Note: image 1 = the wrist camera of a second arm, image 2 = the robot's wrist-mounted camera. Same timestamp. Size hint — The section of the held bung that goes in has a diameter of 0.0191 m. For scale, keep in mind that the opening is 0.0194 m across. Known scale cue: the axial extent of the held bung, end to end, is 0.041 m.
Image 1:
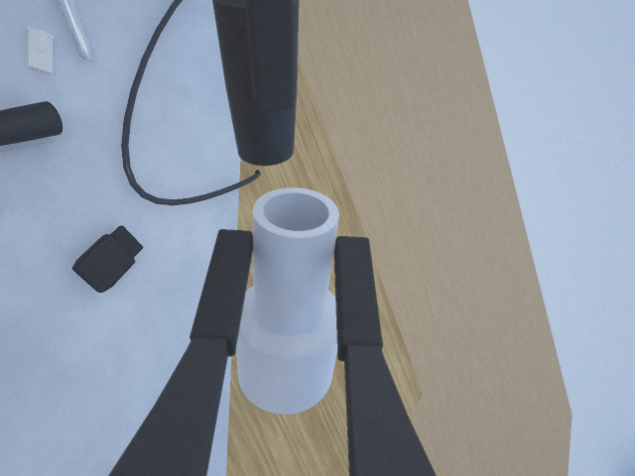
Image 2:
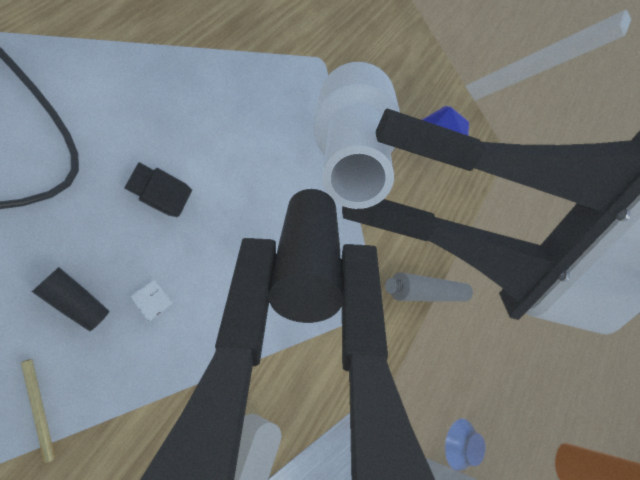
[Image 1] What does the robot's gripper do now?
Tilt the held bung's rear end 4° to the right and 3° further from the camera, pivoting on its tip. Shift the held bung 10 mm to the right and 13 mm nearer to the camera. Then push it straight in.
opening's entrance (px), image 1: (296, 210)
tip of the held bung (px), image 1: (266, 150)
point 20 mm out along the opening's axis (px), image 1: (300, 148)
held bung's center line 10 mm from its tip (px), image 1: (263, 119)
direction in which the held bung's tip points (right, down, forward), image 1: [-0.03, 0.74, 0.67]
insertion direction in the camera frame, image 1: [-0.09, 0.78, 0.62]
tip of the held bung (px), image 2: (312, 208)
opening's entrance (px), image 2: (358, 178)
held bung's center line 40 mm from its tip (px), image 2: (305, 297)
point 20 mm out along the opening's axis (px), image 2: (358, 209)
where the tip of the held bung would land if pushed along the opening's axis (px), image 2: (314, 191)
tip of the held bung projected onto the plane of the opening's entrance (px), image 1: (265, 184)
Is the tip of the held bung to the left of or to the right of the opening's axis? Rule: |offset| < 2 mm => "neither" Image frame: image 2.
left
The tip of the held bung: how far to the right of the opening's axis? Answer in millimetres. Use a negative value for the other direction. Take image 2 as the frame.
-15
